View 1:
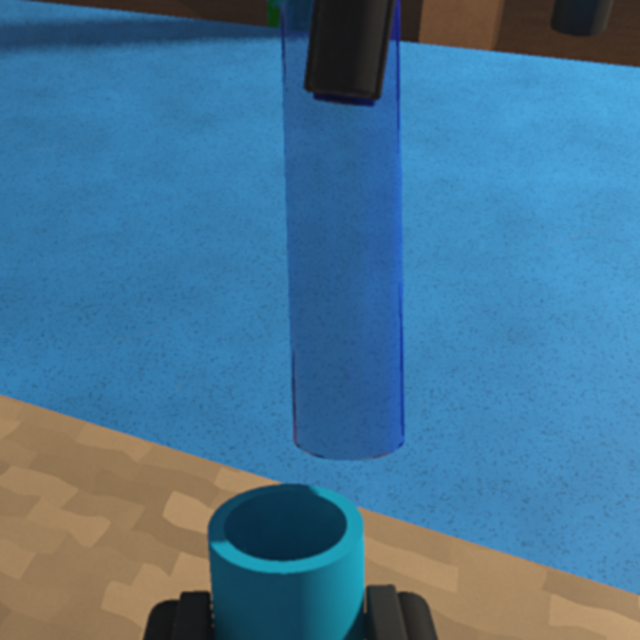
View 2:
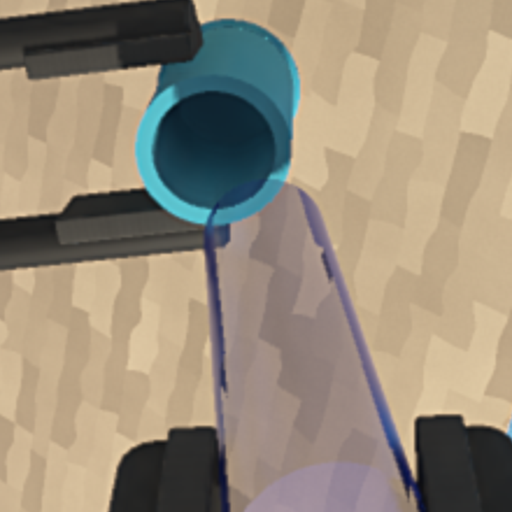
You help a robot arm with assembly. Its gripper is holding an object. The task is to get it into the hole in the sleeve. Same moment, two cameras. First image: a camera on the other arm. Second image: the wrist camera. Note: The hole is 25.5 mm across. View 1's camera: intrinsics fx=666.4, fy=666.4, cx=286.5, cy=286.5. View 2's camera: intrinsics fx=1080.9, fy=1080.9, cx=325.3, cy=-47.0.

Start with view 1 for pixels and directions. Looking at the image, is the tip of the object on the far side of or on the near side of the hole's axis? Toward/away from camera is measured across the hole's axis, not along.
far side
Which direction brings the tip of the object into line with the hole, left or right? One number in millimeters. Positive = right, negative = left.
-13.7
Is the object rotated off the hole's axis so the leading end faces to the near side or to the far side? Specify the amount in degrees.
near side, 7.0°
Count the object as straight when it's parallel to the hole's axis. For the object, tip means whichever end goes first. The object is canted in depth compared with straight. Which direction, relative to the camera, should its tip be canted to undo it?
Away from the camera
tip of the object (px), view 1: (348, 442)
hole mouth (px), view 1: (285, 523)
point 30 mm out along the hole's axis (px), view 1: (280, 386)
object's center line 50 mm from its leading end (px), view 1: (343, 208)
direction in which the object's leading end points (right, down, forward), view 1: [0.03, 0.99, 0.10]
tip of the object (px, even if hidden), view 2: (264, 235)
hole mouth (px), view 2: (213, 150)
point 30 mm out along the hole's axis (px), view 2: (199, 208)
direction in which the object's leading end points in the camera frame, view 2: [-0.14, -0.15, 0.98]
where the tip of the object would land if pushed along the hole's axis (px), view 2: (266, 209)
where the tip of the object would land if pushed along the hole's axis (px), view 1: (349, 497)
